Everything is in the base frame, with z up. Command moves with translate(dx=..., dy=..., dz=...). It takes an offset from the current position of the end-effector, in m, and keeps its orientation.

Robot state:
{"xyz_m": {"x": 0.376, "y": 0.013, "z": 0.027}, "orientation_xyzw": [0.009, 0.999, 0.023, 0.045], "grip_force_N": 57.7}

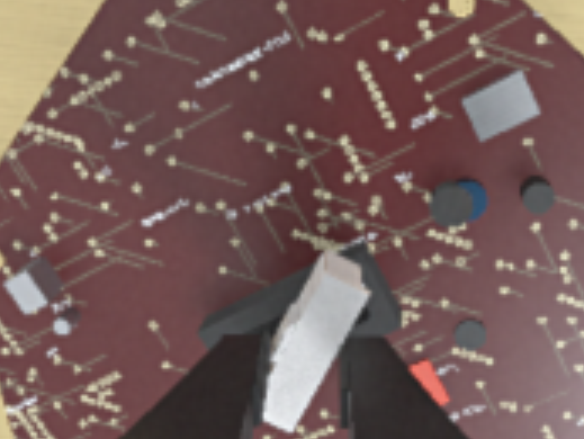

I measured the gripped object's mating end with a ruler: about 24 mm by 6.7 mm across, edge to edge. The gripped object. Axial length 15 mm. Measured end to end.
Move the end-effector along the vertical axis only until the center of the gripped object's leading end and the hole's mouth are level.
translate(dx=0.000, dy=0.000, dz=-0.002)
